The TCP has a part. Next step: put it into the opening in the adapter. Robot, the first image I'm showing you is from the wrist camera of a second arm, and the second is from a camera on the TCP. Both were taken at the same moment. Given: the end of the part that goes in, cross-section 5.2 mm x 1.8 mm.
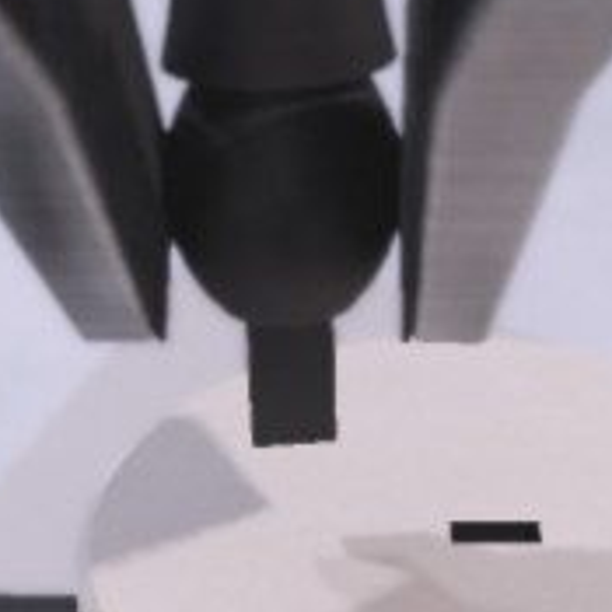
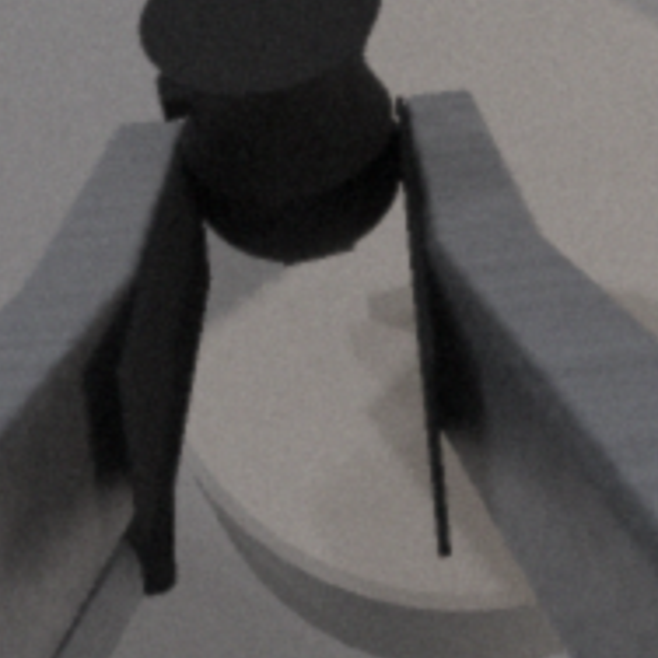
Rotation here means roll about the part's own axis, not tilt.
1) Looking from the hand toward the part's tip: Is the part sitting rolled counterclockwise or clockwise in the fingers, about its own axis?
Counterclockwise

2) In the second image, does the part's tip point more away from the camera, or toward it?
Away
